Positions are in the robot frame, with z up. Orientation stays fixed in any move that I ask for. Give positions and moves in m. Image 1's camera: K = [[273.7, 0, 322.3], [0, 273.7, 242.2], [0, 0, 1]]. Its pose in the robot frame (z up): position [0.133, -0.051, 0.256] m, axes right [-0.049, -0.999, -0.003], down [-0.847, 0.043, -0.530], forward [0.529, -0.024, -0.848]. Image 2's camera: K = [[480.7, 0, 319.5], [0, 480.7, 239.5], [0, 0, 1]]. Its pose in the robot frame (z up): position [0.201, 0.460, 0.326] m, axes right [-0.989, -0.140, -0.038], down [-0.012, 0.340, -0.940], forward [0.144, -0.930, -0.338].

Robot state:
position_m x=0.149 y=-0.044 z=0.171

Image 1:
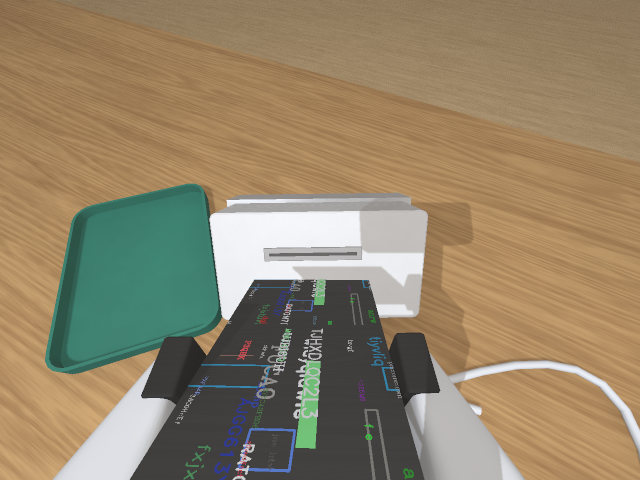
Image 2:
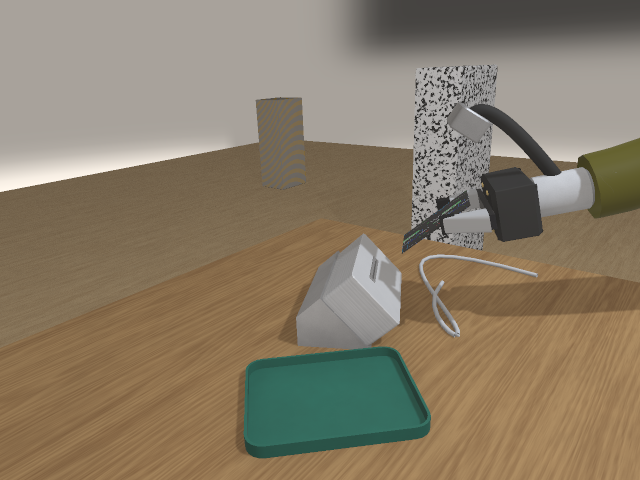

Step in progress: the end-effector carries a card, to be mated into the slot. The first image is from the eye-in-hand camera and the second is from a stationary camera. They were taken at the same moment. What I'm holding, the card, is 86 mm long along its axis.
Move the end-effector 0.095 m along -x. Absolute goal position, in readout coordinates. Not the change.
x=0.054 y=-0.044 z=0.171
